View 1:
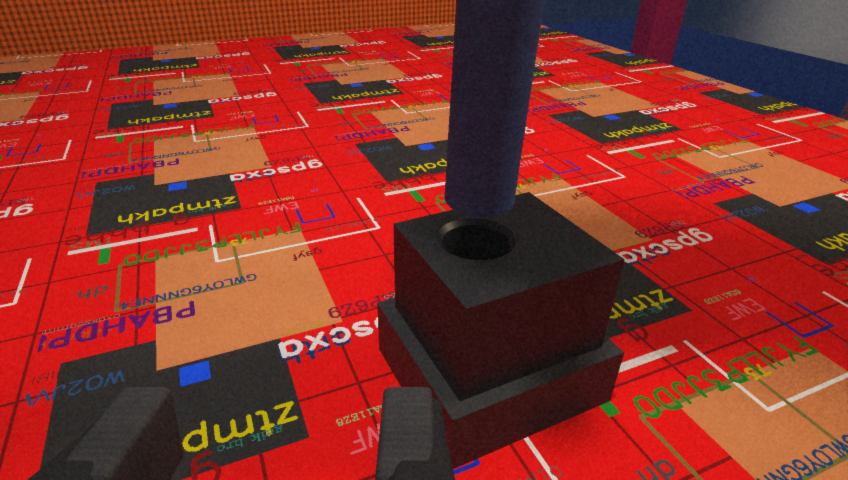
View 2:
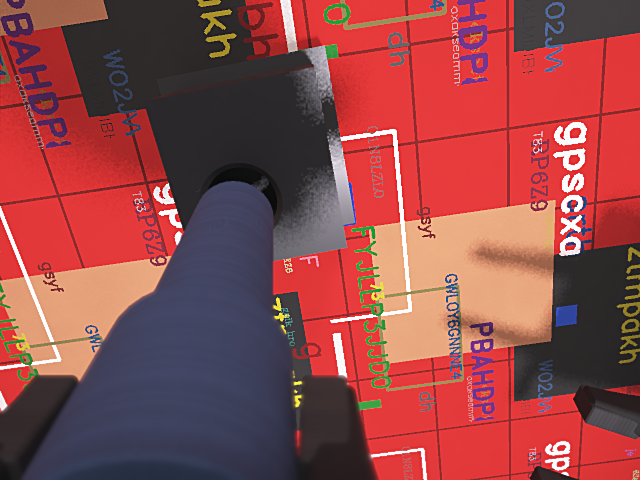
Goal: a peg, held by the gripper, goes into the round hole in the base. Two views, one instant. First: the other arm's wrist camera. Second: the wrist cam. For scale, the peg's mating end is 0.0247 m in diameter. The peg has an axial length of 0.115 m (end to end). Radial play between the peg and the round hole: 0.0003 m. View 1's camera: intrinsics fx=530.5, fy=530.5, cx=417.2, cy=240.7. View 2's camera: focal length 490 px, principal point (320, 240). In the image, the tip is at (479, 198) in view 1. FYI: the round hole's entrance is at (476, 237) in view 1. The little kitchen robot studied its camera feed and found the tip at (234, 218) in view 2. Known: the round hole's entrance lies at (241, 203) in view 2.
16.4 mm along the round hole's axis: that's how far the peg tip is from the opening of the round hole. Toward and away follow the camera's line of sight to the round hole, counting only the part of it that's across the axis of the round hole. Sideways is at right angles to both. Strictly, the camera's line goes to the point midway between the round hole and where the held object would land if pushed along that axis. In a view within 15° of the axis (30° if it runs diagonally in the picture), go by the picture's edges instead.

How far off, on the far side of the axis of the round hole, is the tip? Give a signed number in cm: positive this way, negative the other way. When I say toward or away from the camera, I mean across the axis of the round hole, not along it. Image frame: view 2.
0.00

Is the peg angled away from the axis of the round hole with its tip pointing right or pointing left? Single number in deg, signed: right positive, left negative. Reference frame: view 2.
-3

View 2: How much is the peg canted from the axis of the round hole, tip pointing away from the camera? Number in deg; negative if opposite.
1

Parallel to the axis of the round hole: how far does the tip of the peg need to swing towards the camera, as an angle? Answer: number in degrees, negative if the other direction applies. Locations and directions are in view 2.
1
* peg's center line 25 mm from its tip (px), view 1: (486, 132)
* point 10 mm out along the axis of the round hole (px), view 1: (477, 214)
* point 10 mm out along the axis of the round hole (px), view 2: (237, 212)
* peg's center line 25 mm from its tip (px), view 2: (228, 247)
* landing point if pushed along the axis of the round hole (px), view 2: (241, 203)
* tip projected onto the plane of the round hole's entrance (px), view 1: (476, 237)
